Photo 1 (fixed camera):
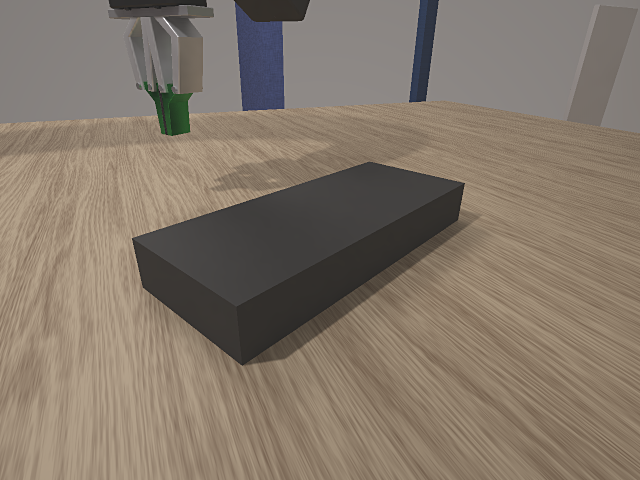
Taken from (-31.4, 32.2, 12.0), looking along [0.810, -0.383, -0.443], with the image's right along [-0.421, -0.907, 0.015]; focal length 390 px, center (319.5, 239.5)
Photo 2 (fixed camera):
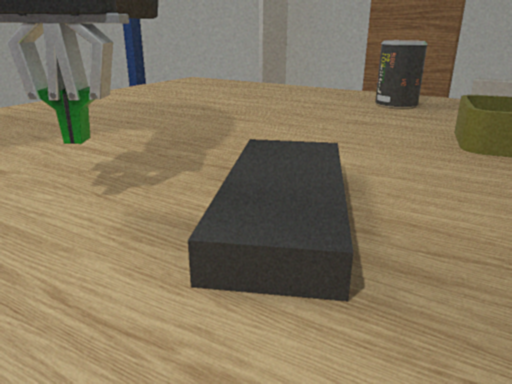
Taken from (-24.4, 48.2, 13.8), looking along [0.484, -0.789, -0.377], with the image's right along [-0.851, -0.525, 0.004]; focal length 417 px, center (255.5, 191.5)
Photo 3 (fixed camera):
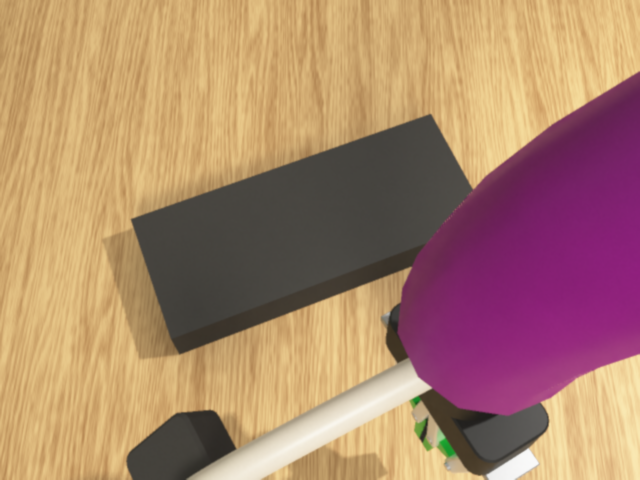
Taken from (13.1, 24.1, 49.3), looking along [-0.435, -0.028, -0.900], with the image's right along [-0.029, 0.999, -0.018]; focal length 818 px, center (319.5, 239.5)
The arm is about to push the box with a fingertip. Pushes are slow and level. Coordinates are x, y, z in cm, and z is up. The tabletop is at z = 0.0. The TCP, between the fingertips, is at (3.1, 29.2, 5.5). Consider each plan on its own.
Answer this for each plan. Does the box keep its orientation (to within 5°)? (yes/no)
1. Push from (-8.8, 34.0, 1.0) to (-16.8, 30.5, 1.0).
no
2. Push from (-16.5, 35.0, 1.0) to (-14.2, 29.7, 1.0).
yes
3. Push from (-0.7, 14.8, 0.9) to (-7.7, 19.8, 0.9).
no
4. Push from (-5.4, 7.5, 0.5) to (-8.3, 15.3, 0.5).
yes
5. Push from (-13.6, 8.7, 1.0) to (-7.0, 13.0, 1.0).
no
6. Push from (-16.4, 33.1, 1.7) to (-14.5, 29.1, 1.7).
yes
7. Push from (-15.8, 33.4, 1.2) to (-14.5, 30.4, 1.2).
yes
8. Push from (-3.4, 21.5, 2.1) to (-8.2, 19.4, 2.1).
no
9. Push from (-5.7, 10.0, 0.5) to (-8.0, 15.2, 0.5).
yes
